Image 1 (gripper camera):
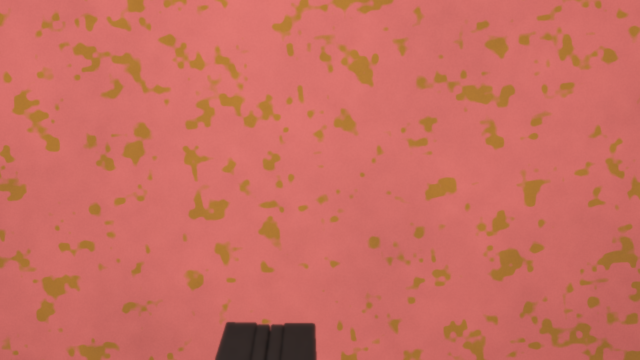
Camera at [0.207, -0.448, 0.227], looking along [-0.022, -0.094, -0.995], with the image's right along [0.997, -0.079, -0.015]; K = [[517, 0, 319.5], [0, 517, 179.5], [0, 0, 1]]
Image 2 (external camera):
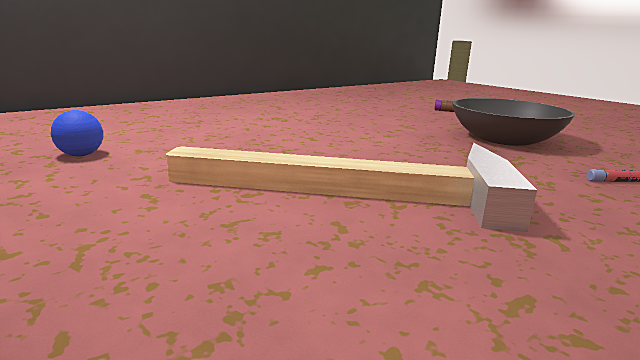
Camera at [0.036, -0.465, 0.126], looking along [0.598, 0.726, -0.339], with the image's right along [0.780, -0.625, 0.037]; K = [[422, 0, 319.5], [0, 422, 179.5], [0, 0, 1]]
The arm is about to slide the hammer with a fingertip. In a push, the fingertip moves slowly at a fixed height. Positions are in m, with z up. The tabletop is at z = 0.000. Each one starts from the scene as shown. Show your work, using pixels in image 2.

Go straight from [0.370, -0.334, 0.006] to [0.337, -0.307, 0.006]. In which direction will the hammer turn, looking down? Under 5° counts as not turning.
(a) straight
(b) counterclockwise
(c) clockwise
Center of mass: [468, 183]
Path: [537, 196] to [485, 194]
The line of the push goes through the center of mass.
That leaves almost no lever to turn it.
Answer: a

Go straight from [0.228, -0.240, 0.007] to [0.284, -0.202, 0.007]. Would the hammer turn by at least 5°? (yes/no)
Center of mass: [468, 183]
Path: [326, 194] to [346, 168]
Looking along the push, its line passes 0.103 m left of the center of mass.
Pushing on the left turns it clockwise.
Answer: yes

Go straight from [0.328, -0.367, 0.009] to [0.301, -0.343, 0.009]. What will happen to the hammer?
Center of mass: [468, 183]
Path: [559, 221] to [505, 218]
Looking along the push, its line passes 0.049 m left of the center of mass.
Pushing on the left turns it clockwise.
Answer: It slides, and turns clockwise by about 20° (seen from above).

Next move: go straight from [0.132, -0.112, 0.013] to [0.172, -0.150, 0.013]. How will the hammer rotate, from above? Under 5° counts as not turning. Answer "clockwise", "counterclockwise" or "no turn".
Center of mass: [468, 183]
Path: [140, 164] to [205, 168]
Looking along the push, its line passes 0.002 m left of the center of mass.
That leaves almost no lever to turn it.
Answer: no turn

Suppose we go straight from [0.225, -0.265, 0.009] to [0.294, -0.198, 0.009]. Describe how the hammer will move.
Center of mass: [468, 183]
Path: [346, 204] to [353, 164]
Looking along the push, its line passes 0.093 m left of the center of mass.
Pushing on the left turns it clockwise.
Answer: It slides, and turns clockwise by about 35° (seen from above).
